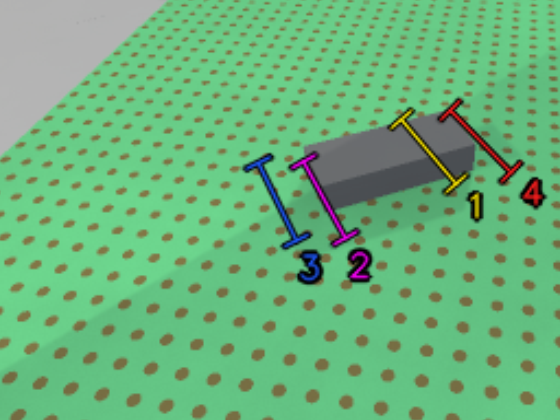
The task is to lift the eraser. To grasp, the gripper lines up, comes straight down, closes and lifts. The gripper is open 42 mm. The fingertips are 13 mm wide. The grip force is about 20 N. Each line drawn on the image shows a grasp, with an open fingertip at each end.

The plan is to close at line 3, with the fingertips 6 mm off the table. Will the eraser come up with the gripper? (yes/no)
no
